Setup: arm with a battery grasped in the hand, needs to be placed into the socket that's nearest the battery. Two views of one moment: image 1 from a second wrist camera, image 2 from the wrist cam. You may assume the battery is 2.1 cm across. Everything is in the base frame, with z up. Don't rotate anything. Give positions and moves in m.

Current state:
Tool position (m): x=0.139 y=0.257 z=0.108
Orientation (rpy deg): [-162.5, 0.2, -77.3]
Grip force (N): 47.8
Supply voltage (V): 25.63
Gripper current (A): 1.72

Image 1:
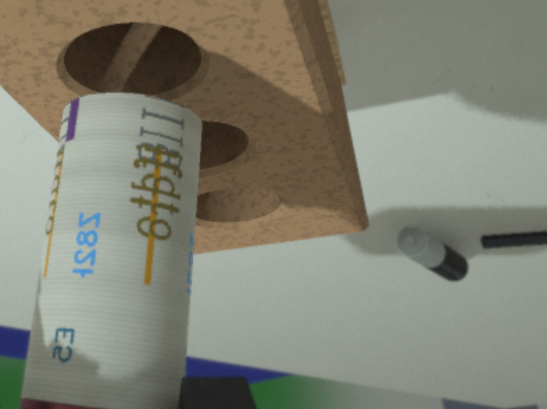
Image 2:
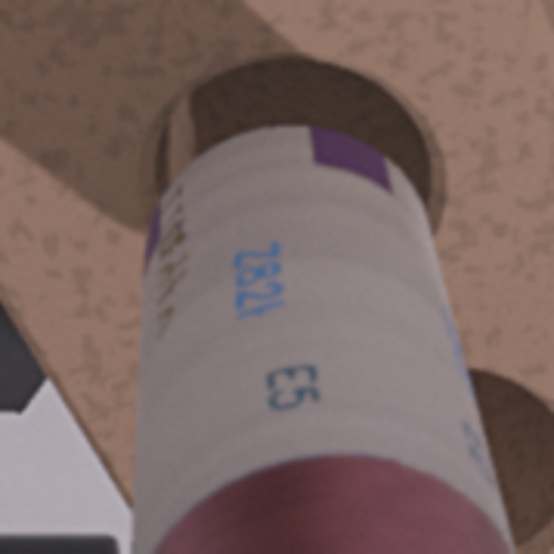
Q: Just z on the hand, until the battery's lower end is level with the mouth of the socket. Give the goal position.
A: x=0.139 y=0.257 z=0.099
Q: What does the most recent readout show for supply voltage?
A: 25.63 V
